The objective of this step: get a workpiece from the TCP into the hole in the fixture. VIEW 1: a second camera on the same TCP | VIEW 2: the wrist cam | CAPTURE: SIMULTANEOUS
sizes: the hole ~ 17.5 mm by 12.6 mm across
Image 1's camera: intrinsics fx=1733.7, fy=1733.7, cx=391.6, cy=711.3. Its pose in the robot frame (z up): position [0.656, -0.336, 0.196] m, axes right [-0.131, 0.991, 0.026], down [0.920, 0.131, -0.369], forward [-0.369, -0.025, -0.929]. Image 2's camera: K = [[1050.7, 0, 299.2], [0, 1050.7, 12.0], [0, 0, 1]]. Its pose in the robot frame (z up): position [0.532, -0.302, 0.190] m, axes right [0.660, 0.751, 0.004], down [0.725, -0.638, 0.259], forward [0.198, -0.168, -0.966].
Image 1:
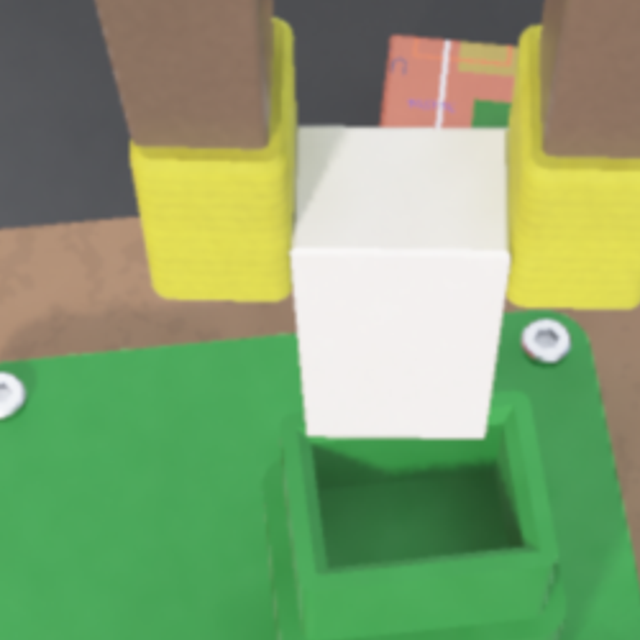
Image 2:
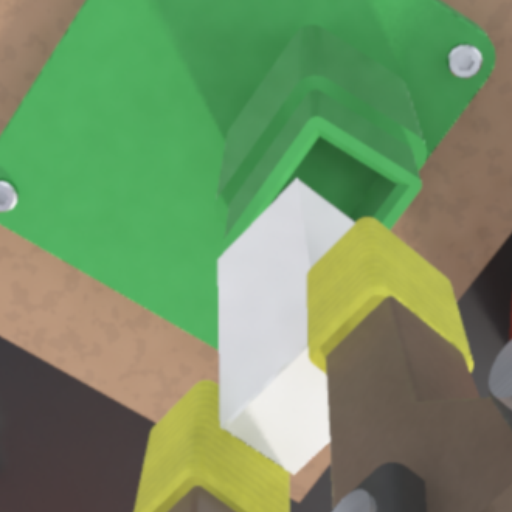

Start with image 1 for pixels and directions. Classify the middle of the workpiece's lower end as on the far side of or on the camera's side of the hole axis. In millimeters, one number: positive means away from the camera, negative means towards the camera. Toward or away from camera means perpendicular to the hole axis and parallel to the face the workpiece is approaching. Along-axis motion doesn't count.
4.3

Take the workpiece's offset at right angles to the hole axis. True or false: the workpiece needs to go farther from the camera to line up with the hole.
False

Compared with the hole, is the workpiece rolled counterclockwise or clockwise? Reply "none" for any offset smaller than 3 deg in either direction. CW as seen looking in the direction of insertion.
Clockwise

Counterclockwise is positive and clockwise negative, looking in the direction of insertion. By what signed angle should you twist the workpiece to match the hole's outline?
+8.1°

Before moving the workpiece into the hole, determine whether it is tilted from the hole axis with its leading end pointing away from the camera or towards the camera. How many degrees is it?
Away, 6.6 deg

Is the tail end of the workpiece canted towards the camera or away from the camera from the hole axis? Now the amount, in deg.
Towards, 6.6 deg
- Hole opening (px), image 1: [417, 488]
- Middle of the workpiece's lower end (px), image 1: [396, 384]
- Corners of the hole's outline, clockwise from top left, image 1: [310, 437], [503, 417], [526, 541], [327, 562]
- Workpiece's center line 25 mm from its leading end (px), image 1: [400, 227]
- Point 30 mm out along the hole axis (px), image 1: [433, 285]
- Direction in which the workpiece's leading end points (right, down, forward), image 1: [-0.01, 0.26, 0.97]
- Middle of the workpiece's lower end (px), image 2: [286, 239]
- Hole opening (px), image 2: [322, 214]
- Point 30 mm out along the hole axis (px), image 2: [329, 340]
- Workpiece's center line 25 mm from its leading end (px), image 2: [302, 373]
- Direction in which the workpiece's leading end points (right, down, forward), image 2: [-0.08, -0.34, 0.94]
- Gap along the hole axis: 9.8 mm
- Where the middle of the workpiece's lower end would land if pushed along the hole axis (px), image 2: [286, 205]
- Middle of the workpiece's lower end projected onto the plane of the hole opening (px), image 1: [393, 444]

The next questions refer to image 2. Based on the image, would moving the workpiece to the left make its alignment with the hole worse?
Yes

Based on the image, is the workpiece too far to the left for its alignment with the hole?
Yes

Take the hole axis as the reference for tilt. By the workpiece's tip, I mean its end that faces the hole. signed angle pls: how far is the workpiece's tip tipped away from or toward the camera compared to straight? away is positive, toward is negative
-5.2°
